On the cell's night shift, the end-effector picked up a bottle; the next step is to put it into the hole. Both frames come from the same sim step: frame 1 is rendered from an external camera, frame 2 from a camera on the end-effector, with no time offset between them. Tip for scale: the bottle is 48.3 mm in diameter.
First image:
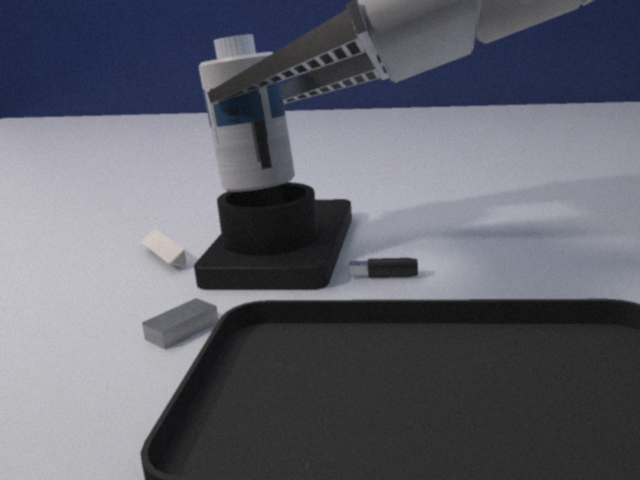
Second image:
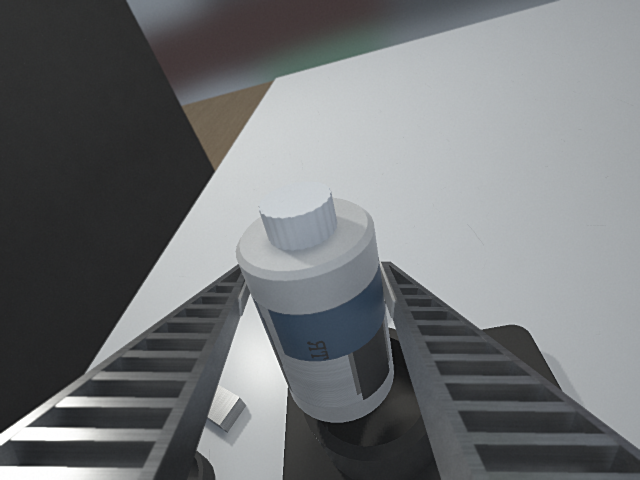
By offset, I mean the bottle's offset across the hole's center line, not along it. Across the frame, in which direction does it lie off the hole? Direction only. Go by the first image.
left

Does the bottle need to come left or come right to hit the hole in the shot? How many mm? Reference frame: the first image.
Right, 4 mm

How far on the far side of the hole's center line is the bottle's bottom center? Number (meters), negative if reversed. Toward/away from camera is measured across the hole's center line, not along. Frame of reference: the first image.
-0.010

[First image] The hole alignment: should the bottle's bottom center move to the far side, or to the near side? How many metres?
Far side, 0.010 m

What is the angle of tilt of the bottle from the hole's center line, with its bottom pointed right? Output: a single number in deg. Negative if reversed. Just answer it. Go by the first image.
4
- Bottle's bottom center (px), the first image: (259, 183)
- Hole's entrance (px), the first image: (265, 195)
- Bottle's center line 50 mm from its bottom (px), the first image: (245, 106)
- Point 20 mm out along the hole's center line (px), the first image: (262, 165)
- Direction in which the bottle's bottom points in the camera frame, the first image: [0.15, 0.96, 0.25]
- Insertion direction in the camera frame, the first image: [0.07, 0.94, 0.34]
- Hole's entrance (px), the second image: (367, 383)
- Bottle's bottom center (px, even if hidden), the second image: (340, 373)
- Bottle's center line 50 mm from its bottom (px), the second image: (319, 293)
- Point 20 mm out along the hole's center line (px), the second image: (358, 360)
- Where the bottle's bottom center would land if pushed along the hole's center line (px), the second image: (346, 385)
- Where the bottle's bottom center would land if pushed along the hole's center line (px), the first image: (260, 199)

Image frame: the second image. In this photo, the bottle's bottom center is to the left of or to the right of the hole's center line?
Left

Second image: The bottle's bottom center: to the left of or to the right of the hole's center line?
Left

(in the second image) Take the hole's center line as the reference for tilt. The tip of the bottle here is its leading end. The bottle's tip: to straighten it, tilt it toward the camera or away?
Away, by 4°.

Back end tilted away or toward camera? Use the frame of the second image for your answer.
away
